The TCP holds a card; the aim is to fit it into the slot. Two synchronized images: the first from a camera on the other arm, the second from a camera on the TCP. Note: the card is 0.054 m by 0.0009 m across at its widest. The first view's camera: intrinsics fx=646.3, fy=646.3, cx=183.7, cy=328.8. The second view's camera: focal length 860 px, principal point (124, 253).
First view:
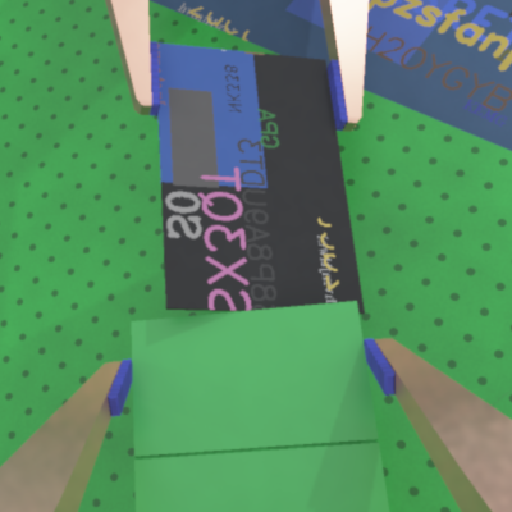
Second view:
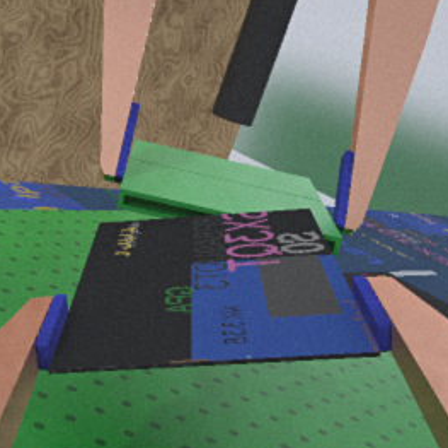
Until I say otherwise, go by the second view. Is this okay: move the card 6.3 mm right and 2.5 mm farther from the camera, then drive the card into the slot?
No. Turn the card 17.3° clockwise, as seen from its back end. Then make that move, and slide it straight in.
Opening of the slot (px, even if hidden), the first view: (242, 314)
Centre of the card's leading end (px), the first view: (268, 311)
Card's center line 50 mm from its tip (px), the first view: (252, 150)
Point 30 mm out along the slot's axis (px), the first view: (233, 215)
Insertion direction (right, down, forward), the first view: [0.05, 0.94, -0.35]
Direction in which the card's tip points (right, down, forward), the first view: [0.05, 0.94, -0.34]
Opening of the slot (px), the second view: (228, 223)
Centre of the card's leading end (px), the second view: (203, 217)
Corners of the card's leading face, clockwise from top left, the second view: (104, 222), (304, 208), (304, 211), (105, 225)
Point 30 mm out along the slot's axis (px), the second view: (234, 261)
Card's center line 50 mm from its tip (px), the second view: (207, 285)
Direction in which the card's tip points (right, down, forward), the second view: [0.07, -0.32, 0.95]
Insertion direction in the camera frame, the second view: [0.07, -0.32, 0.94]
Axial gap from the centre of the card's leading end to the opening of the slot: 0.2 mm
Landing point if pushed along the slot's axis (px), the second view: (203, 216)
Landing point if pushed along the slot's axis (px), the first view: (268, 312)
